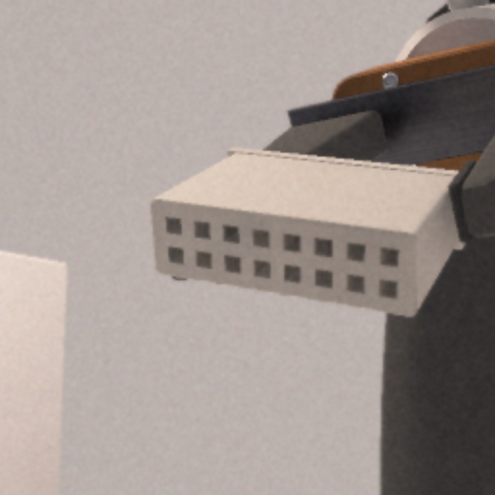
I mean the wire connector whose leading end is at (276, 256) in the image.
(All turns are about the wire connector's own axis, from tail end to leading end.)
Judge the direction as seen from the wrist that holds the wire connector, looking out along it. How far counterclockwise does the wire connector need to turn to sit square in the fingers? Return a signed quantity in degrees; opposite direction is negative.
-15.6
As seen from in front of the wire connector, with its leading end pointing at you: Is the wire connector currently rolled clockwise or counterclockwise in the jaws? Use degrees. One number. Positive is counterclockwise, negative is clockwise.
-15.6
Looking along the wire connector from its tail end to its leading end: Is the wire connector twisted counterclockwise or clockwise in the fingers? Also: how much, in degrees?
15.6° counterclockwise
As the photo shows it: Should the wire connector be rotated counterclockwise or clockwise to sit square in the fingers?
counterclockwise
